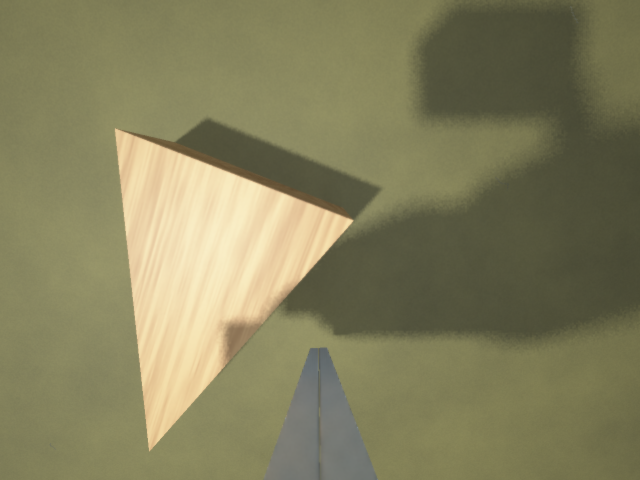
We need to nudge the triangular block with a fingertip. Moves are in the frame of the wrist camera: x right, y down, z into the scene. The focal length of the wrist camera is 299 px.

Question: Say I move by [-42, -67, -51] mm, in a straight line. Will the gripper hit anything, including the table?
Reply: Yes

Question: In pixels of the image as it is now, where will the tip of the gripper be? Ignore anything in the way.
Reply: [124, 146]

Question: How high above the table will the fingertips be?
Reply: 57 mm

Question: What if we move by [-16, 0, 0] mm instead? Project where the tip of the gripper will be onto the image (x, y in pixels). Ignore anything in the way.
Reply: [276, 359]

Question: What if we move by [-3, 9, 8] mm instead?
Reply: [312, 373]

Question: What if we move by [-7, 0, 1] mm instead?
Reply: [300, 358]

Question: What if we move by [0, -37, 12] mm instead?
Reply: [318, 262]
